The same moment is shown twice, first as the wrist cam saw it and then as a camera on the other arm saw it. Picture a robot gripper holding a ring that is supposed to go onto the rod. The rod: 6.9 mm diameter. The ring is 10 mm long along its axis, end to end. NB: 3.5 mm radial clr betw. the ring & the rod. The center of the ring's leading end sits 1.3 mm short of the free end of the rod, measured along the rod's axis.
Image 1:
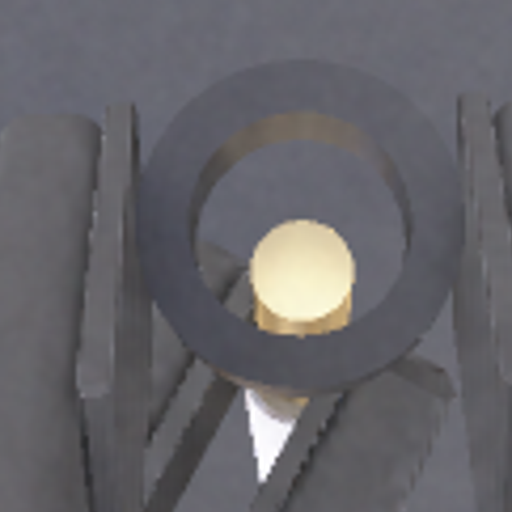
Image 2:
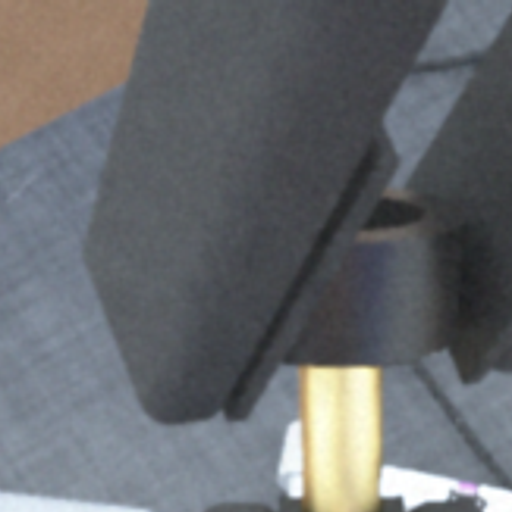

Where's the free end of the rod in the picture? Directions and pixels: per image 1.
(301, 270)
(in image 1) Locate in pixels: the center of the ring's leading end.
(300, 243)
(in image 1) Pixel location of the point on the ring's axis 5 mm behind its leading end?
(300, 233)
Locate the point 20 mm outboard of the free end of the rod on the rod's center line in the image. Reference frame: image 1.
(299, 190)
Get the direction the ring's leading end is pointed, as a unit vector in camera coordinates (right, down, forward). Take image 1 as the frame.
[0.04, 0.03, 1.00]
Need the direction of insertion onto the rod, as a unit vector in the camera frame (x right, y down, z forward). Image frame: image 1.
[0.04, 0.15, 0.99]
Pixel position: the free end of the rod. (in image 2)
(340, 349)
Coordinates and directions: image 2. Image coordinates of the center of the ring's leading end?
(330, 331)
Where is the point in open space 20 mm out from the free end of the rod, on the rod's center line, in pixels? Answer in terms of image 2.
(338, 85)
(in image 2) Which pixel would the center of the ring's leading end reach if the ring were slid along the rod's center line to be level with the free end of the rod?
(330, 346)
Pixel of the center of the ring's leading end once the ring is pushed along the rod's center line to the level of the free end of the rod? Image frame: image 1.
(300, 248)
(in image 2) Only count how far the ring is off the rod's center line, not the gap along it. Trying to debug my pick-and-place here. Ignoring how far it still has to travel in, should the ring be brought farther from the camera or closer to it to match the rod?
Closer
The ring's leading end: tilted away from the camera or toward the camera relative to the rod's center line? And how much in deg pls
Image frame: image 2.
5.8 degrees away
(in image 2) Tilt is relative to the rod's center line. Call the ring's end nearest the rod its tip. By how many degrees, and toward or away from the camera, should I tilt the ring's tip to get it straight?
5.8 degrees, toward the camera.
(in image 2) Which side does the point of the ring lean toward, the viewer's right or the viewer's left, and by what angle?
The viewer's left, 3.3°
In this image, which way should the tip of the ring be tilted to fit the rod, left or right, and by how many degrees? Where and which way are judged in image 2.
Right, 3.3 degrees
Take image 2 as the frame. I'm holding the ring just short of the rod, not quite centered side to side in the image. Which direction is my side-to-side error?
Leftward.
